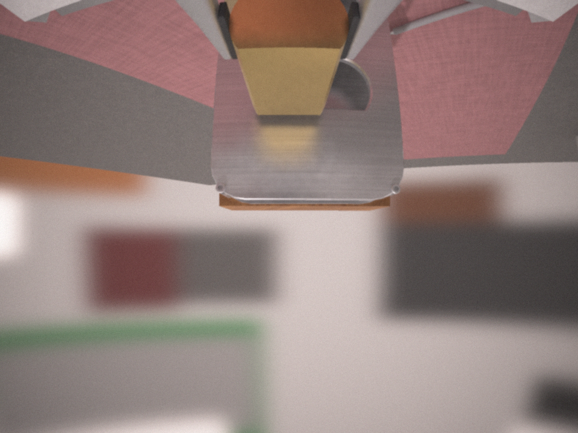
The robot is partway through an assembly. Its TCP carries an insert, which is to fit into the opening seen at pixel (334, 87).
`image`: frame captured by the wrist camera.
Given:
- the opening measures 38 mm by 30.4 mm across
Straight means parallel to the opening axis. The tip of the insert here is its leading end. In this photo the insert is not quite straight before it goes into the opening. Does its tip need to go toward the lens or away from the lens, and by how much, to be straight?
Toward the lens, 2°
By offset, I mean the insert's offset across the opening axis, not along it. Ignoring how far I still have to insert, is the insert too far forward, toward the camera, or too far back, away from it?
It's too far forward.
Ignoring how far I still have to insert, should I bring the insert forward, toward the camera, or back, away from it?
I should bring it back.
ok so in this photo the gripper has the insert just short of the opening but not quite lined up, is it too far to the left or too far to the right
too far to the left
